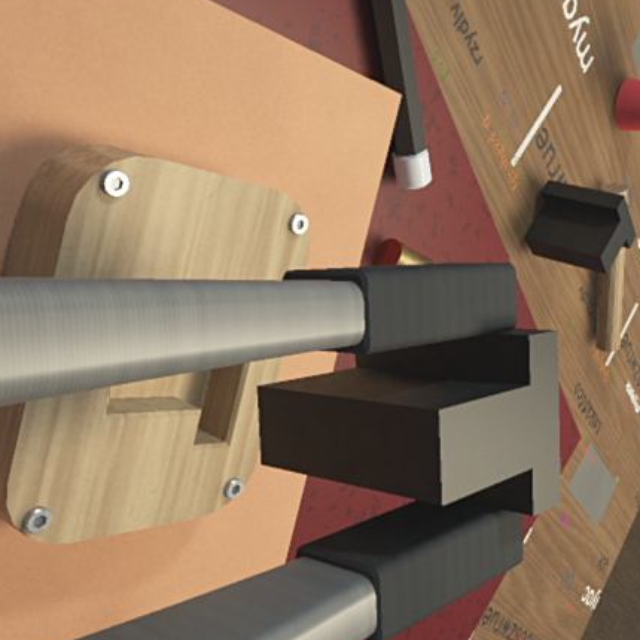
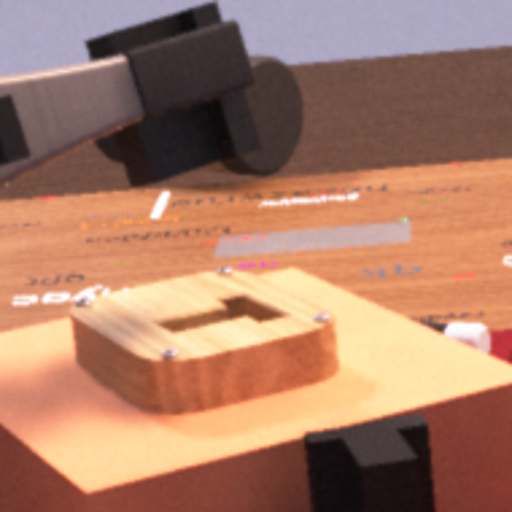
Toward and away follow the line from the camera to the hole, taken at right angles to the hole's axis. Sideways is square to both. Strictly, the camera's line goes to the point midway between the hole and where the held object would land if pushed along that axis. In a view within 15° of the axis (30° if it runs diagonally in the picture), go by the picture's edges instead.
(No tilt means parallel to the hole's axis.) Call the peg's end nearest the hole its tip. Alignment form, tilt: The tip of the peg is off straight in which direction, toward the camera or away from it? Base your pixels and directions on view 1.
The tip is off straight by 11° away from the camera.

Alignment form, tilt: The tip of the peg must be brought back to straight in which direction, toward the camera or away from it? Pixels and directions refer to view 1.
The tip must be brought back 11° toward the camera.

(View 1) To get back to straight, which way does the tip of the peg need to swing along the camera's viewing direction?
Toward the camera

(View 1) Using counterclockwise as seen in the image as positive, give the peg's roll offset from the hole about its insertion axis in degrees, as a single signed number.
9

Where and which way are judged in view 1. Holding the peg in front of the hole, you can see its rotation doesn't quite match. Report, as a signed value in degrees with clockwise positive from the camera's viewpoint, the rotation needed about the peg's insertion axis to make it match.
+9 degrees

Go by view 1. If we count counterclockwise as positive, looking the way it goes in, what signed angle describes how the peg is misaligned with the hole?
9°

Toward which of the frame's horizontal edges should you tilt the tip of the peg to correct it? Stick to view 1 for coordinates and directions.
Toward the top edge

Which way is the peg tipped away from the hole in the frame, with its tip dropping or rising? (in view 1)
dropping

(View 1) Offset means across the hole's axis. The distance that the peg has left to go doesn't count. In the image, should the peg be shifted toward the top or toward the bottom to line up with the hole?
Toward the bottom

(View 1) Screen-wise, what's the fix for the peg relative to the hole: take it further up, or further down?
Take it further down on the screen.

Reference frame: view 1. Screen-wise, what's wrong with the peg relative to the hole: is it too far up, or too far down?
It's too far up on the screen.
